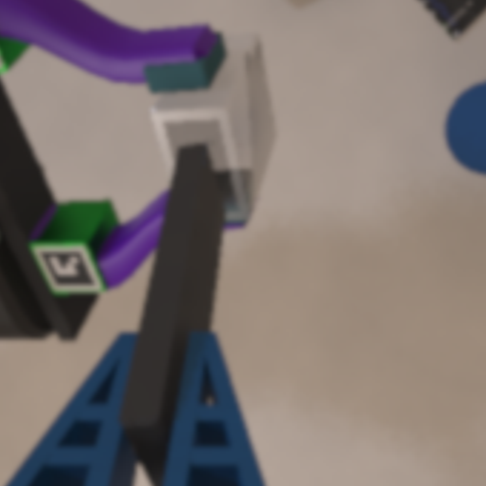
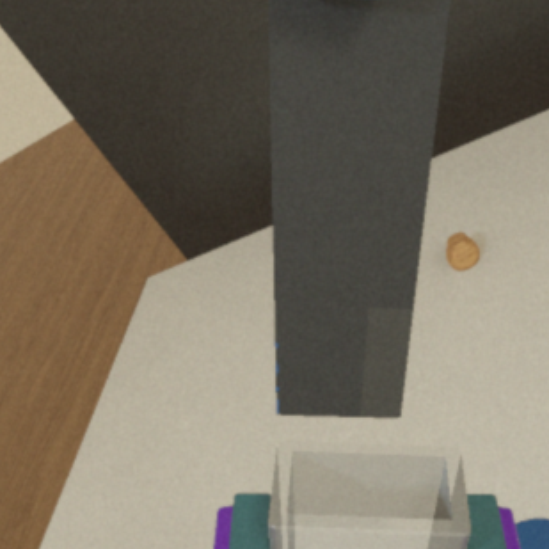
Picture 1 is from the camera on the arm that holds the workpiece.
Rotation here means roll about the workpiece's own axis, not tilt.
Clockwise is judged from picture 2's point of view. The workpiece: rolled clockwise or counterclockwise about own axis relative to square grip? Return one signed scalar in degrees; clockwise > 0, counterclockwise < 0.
-9.1
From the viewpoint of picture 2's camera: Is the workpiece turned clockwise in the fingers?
No
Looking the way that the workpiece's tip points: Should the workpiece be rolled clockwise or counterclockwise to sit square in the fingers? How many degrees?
Clockwise, 9.1°
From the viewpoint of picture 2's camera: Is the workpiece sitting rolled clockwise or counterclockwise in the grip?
Counterclockwise
